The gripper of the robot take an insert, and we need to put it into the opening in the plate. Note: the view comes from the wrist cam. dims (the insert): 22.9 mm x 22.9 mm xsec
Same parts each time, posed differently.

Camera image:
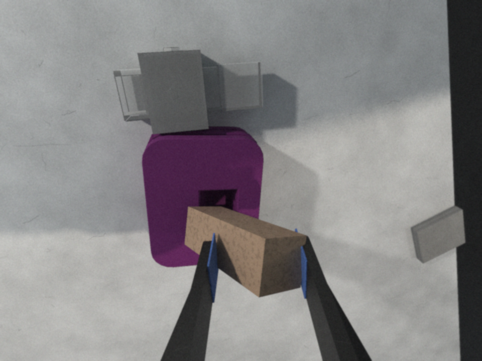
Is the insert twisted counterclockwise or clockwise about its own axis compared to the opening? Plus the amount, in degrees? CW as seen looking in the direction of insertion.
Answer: Clockwise, 11.1°
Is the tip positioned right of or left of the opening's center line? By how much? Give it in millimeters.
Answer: Left, 11 mm
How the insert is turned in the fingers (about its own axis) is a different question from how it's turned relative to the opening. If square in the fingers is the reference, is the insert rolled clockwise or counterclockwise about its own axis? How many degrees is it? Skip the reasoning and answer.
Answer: Clockwise, 11.7°
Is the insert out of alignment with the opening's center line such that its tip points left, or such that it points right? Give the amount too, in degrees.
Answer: Left, 25.6°
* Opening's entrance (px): [218, 207]

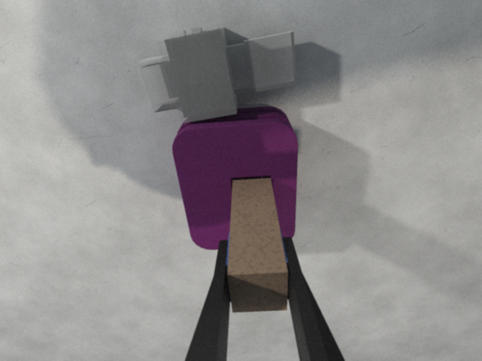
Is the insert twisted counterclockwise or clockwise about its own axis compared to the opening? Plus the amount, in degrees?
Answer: 0.0°
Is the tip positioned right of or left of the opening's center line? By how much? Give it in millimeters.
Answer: 0 mm
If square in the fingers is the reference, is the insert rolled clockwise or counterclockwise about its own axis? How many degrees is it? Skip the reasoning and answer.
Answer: 0.0°
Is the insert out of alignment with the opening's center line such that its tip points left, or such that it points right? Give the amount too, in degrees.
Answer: 0.0°
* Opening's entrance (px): [252, 194]

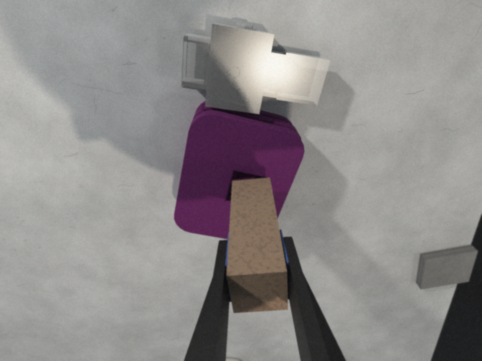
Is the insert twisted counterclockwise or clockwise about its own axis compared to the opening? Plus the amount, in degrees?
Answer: Counterclockwise, 20.7°
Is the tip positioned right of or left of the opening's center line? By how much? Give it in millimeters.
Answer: Right, 3 mm
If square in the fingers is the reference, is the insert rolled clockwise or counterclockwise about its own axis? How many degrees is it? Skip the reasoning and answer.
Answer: Counterclockwise, 1.9°
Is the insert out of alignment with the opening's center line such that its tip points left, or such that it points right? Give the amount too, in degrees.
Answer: Right, 1.8°
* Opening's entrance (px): [247, 190]

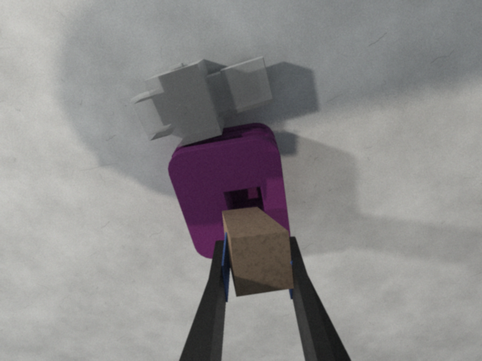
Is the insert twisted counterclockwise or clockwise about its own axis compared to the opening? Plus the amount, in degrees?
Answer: Clockwise, 6.4°
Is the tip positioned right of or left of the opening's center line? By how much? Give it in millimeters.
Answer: Left, 3 mm
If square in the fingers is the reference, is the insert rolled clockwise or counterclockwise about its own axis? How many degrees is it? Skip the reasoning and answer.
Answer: Counterclockwise, 2.0°
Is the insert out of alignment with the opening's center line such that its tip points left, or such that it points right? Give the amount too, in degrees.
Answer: Left, 7.0°
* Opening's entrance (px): [245, 205]

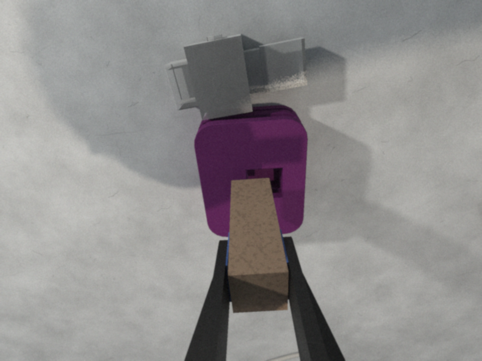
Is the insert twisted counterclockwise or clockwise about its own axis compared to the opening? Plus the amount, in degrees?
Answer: 0.0°
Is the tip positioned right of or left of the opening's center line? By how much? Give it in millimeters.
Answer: Left, 10 mm
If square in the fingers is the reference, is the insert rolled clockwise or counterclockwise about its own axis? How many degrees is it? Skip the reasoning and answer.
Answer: 0.0°
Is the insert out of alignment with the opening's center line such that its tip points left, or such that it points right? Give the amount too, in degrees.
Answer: Left, 0.9°
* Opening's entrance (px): [265, 184]

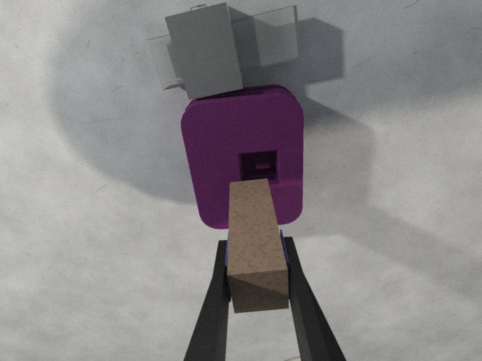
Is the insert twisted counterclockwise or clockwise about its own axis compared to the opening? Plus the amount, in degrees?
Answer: Counterclockwise, 0.5°
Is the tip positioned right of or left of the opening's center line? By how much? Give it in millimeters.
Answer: Left, 7 mm
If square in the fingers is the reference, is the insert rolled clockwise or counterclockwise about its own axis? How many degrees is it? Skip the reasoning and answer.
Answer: Counterclockwise, 2.1°
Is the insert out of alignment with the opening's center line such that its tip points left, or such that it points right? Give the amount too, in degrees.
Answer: Left, 1.5°
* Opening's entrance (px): [259, 170]

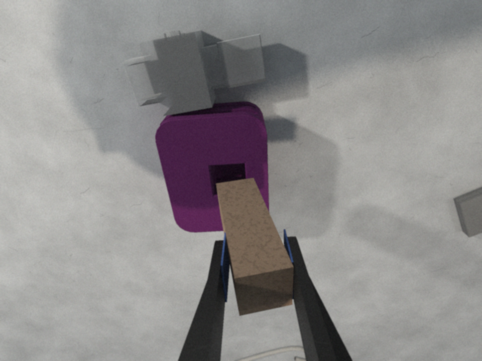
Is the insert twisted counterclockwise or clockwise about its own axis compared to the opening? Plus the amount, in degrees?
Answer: 0.0°
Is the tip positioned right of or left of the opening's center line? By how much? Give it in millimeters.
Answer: Right, 6 mm
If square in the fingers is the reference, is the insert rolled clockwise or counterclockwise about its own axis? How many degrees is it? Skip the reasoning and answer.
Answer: 0.0°
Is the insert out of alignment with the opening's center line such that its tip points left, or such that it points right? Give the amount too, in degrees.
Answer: Left, 10.2°
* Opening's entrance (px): [228, 180]

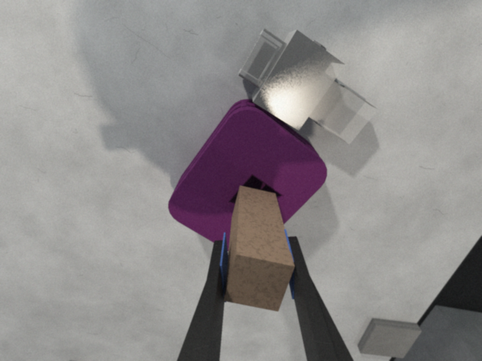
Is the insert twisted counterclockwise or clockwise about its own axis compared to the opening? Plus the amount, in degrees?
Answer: Counterclockwise, 23.8°
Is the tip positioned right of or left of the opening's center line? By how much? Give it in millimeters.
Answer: Left, 2 mm
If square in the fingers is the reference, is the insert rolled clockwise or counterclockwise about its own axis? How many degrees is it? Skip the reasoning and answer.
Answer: Clockwise, 17.2°
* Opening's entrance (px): [255, 199]
